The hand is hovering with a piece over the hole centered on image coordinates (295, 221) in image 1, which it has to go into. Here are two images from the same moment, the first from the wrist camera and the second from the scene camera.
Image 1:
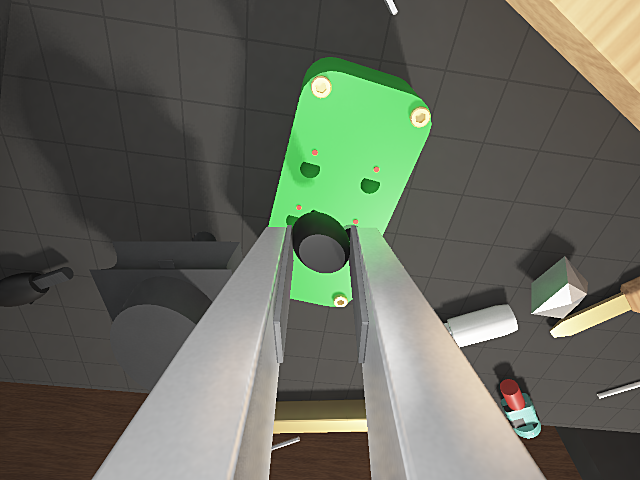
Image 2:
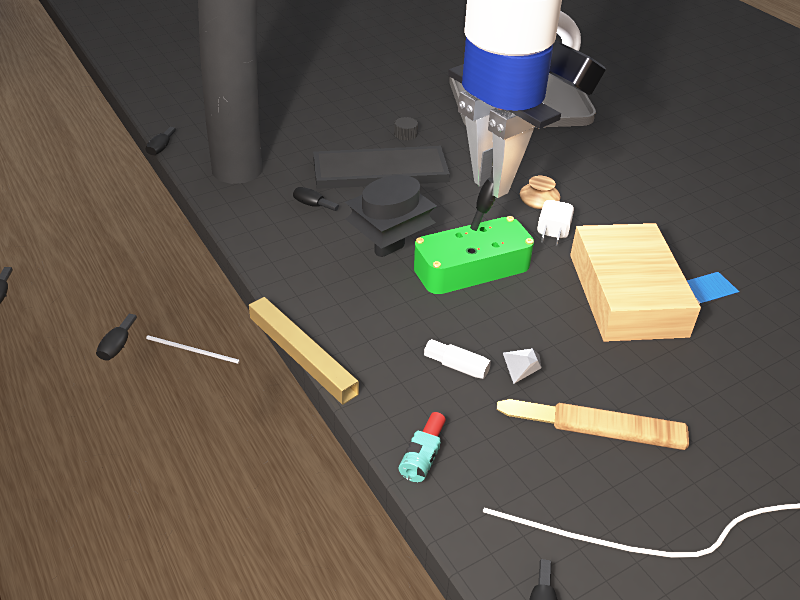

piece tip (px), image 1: [317, 217]
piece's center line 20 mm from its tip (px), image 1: [319, 230]
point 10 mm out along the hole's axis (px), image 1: [293, 235]
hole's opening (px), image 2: [459, 235]
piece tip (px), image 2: [473, 228]
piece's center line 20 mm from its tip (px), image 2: [482, 207]
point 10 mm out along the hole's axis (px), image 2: [460, 225]
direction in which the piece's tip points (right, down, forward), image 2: [-0.31, 0.82, 0.49]
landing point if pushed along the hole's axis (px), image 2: [472, 237]
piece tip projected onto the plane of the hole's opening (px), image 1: [318, 205]
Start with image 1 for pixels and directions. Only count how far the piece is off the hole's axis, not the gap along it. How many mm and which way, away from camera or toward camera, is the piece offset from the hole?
7.6 mm toward the camera.
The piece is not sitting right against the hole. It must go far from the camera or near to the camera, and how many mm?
Far from the camera, by 7.6 mm.
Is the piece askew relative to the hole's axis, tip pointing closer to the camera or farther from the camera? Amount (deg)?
19.8° farther
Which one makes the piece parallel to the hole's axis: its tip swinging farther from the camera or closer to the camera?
closer
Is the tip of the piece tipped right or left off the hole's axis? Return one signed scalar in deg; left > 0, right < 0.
0.4
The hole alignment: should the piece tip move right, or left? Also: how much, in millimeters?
8.3 mm left
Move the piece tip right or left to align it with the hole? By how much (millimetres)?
8.3 mm left
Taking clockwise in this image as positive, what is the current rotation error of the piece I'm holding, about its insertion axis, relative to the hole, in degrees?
+13.3°
